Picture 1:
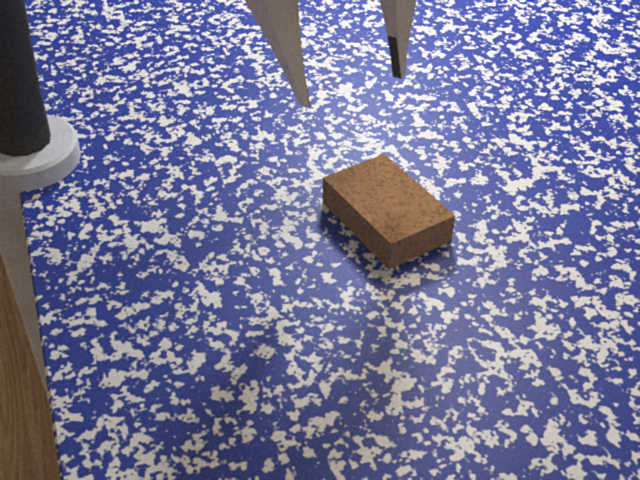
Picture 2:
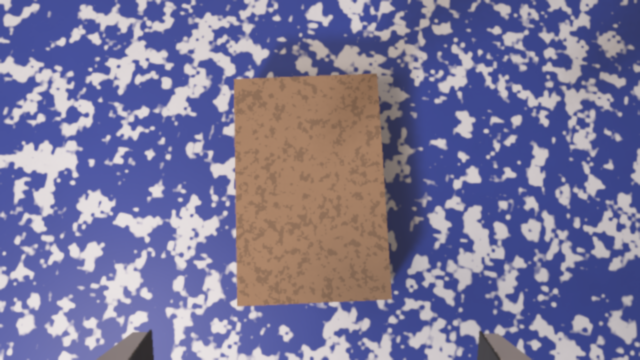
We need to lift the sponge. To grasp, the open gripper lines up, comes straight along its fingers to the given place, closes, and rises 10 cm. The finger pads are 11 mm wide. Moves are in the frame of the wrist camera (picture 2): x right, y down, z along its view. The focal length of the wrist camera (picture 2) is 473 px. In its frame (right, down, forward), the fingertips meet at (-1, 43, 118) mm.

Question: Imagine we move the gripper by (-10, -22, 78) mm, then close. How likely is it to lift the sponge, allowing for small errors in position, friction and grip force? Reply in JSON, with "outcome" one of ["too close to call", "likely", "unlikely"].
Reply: {"outcome": "too close to call"}

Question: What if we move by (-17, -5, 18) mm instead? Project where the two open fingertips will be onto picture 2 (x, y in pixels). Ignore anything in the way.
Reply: (116, 311) and (398, 312)

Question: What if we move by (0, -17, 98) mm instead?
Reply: (229, 235) and (406, 236)

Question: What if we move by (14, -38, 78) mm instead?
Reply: (254, 190) and (448, 191)

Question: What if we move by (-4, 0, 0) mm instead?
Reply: (138, 350) and (461, 351)

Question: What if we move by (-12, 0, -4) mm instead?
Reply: (97, 355) and (431, 357)

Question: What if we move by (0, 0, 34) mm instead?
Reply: (191, 311) and (442, 313)
